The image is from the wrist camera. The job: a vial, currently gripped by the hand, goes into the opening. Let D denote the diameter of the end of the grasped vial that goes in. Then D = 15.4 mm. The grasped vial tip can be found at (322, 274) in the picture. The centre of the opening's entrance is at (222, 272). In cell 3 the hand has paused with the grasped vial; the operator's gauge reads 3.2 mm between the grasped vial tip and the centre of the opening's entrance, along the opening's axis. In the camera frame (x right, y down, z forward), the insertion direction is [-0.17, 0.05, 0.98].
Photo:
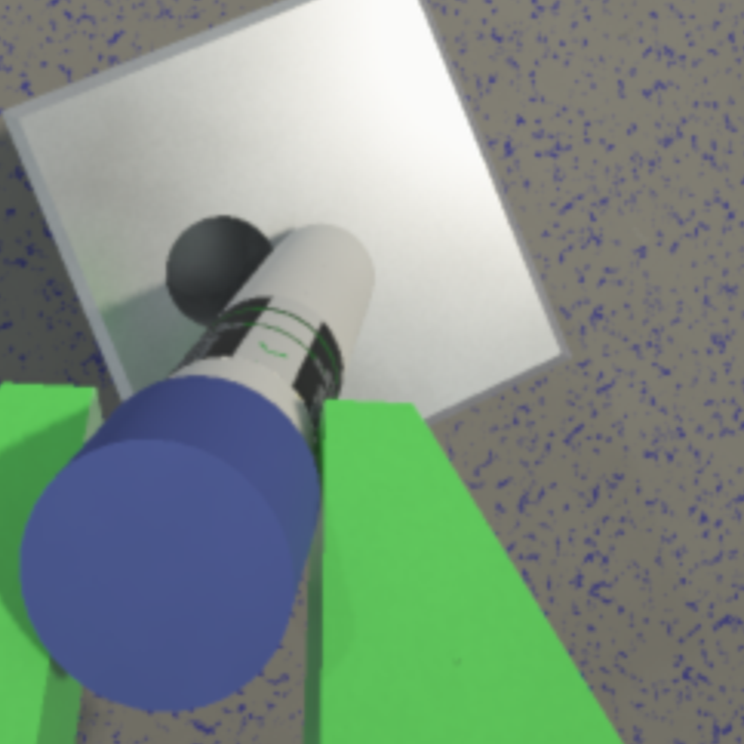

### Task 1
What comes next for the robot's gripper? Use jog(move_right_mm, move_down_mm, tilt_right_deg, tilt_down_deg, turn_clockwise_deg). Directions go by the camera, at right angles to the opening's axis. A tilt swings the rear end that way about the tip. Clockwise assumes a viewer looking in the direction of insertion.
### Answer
jog(-14.3, -0.3, 17, -7, 0)
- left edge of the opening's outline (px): (165, 272)
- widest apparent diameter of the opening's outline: 114 px
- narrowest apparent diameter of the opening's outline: 111 px
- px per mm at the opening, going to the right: 6.9
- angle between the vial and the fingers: 50°
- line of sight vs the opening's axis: 7°
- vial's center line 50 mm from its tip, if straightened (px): (406, 320)
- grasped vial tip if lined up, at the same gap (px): (224, 274)
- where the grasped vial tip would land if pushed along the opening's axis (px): (318, 272)
